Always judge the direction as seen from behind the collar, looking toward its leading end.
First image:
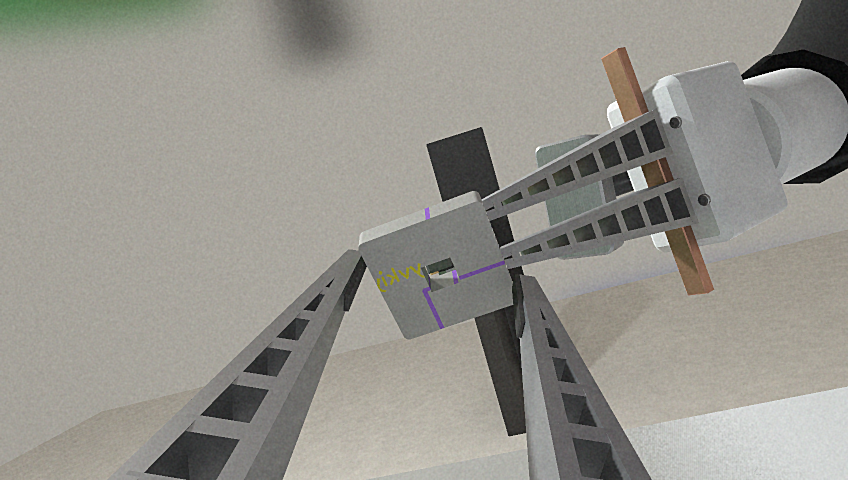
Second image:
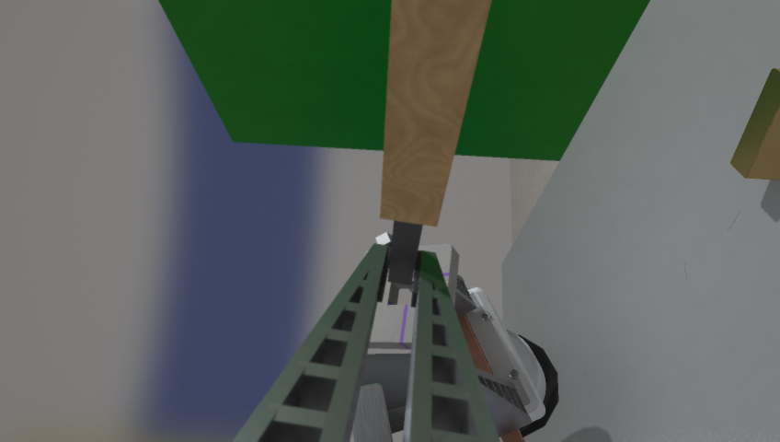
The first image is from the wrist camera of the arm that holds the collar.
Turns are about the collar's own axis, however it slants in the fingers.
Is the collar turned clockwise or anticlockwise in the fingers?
anticlockwise
